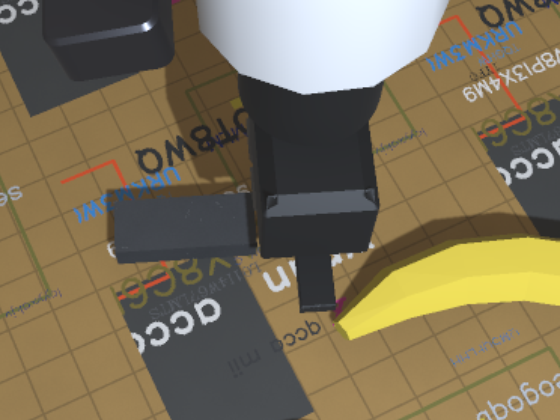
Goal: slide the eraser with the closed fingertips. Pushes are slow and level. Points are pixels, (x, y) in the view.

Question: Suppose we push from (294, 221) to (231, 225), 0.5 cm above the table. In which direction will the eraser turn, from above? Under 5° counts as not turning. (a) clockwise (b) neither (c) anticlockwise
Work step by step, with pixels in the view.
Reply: In the view, it goes mostly left.
The center of mass is at (185, 228).
The push's line passes through the center of mass.
Pushing left, through the center of mass, slides it with almost no turn.
Answer: b
